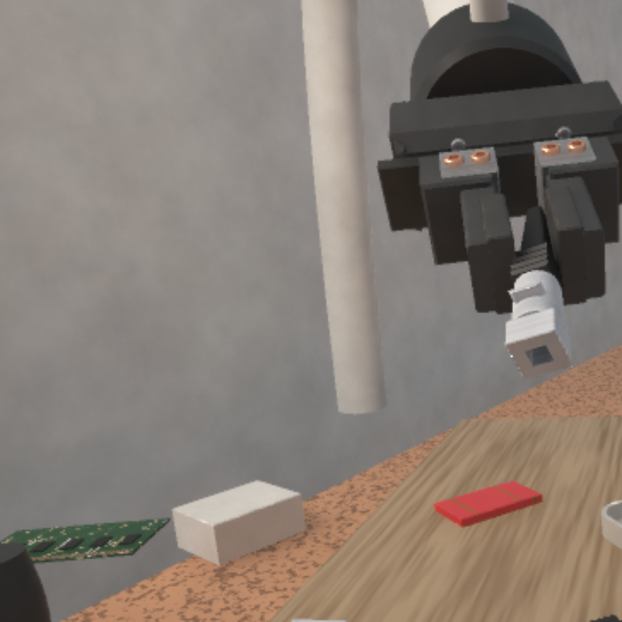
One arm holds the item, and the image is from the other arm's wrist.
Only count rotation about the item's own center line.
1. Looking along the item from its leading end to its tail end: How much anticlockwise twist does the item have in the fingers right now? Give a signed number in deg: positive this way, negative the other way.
+17

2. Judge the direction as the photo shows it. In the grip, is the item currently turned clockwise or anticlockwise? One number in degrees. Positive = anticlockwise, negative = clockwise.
+17

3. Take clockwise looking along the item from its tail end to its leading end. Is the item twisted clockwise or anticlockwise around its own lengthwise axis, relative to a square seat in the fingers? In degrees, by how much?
17° clockwise
